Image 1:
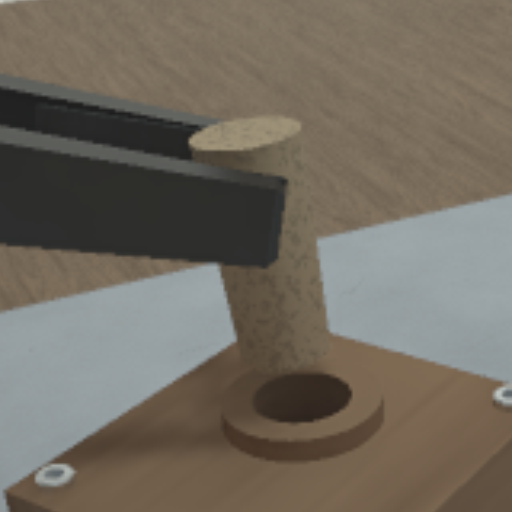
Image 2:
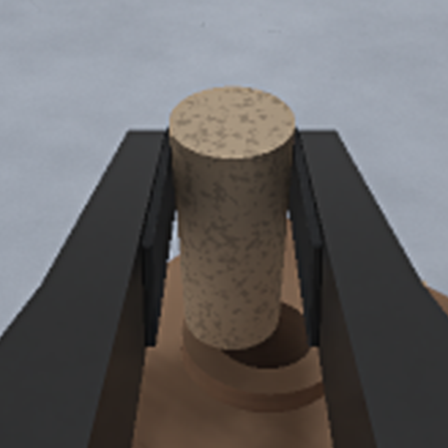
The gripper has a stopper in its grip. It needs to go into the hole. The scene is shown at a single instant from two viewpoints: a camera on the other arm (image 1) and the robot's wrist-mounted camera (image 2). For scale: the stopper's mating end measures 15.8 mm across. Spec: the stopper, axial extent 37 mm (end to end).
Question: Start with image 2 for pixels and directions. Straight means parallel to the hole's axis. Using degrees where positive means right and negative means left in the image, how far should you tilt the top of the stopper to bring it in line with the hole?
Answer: 3.0°
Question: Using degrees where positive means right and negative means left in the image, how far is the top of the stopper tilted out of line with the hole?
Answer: -3.0°
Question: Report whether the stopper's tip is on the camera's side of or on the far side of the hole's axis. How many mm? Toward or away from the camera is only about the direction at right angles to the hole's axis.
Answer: Camera's side, 2 mm
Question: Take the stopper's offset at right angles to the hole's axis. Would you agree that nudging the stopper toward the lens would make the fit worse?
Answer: Yes
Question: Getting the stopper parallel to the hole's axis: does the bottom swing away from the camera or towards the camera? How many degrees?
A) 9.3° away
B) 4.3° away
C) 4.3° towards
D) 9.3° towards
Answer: C
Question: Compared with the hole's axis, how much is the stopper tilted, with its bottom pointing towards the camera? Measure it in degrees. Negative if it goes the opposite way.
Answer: -4.3
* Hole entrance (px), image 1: (301,396)
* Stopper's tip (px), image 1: (286,351)
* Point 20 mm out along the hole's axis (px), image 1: (290,285)
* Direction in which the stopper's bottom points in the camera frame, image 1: [0.09, 0.87, 0.49]
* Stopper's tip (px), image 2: (232,313)
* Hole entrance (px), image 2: (263,331)
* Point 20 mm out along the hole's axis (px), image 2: (273,233)
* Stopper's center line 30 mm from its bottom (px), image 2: (232,159)
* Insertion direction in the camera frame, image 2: [-0.06, 0.85, 0.53]
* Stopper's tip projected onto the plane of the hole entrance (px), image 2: (230,339)
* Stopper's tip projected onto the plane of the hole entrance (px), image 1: (289,381)
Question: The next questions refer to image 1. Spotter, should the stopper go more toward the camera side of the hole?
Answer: Yes
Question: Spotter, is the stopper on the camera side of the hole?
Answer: No
